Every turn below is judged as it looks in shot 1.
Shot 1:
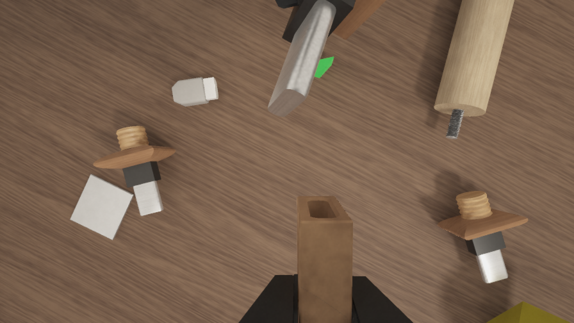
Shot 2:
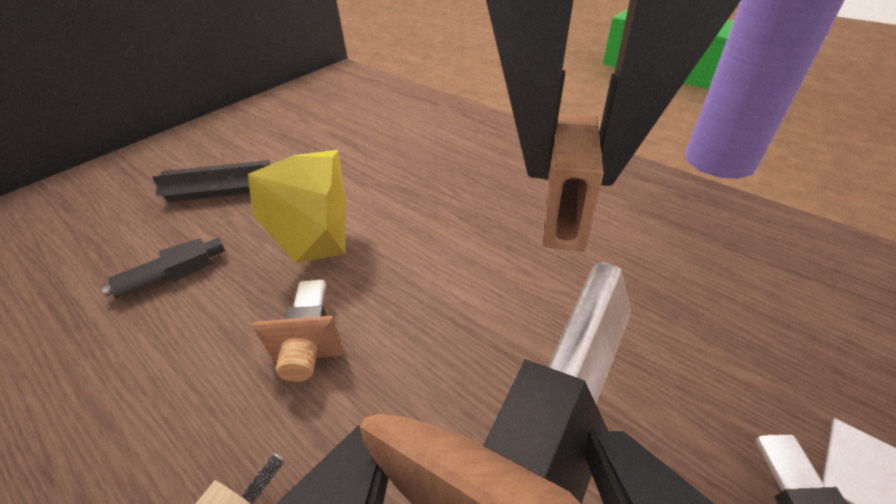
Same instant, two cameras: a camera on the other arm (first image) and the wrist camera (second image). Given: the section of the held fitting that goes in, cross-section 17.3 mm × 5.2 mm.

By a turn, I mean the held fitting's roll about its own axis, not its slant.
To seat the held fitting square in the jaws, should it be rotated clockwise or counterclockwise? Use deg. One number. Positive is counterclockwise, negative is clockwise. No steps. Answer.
+27.0
